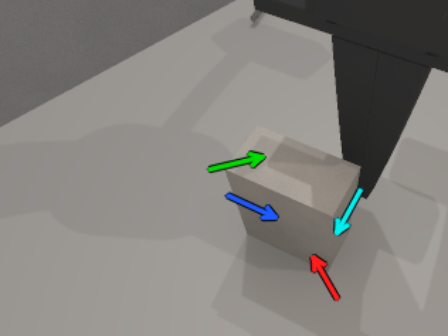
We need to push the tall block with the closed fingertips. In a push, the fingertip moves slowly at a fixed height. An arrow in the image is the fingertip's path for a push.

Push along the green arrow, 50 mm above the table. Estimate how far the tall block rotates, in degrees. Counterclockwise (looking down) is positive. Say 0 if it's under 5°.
-13
